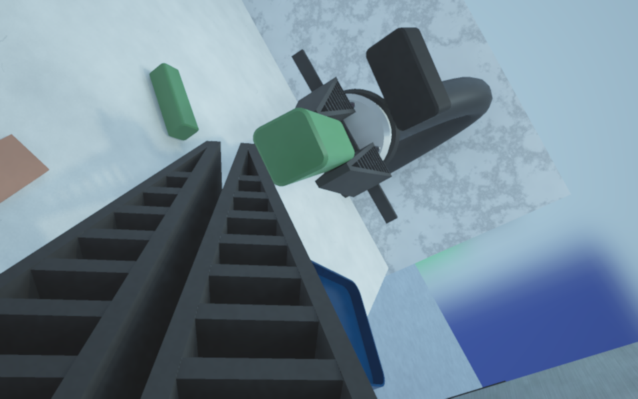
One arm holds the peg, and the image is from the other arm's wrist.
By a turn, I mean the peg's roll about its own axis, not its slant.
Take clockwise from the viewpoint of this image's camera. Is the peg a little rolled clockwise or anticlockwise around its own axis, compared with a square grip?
Clockwise
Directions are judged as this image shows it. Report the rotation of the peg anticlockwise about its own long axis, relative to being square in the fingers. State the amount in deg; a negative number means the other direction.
-4.5
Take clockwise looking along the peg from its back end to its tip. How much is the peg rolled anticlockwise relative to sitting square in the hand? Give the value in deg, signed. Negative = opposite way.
+4.5
